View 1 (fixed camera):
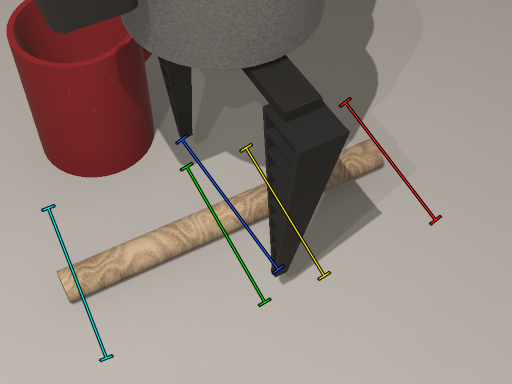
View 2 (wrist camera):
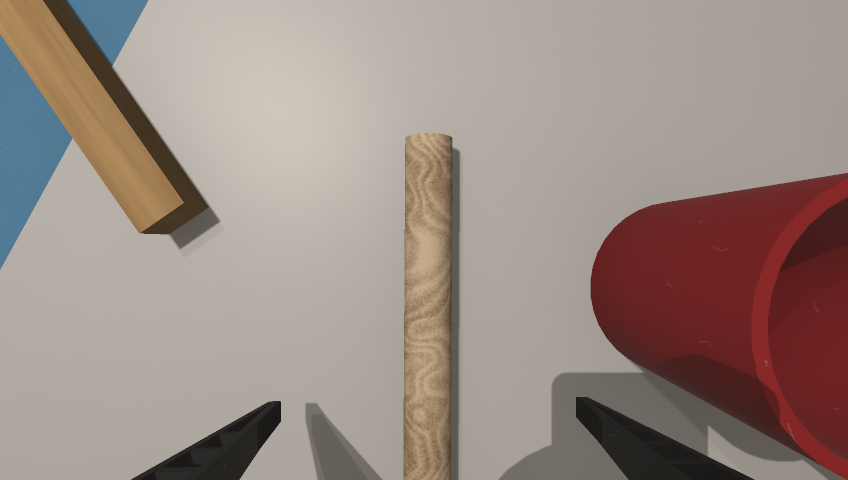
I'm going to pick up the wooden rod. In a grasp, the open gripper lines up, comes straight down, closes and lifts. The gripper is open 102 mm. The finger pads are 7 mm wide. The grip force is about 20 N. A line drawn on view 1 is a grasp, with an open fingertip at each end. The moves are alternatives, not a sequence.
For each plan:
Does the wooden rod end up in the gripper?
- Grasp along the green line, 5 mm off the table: Yes
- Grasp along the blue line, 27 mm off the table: No
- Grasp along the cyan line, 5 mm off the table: Yes
